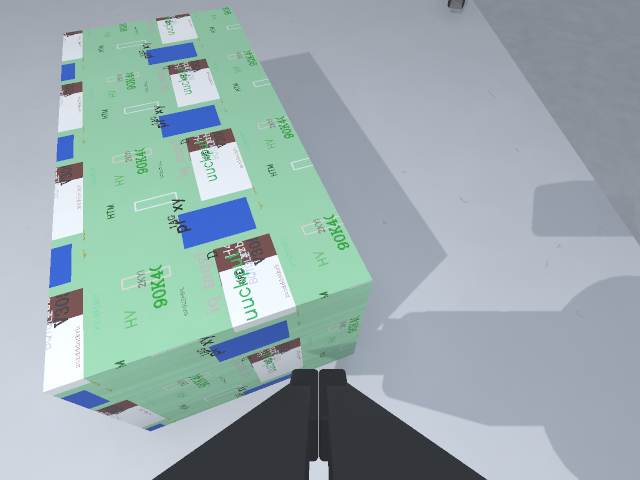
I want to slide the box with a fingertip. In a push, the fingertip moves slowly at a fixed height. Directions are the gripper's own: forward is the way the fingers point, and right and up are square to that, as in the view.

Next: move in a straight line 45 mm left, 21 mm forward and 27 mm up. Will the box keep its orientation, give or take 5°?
No.

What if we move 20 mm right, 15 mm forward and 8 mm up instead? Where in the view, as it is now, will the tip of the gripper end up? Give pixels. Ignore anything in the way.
[374, 346]

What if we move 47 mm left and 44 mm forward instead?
[212, 340]
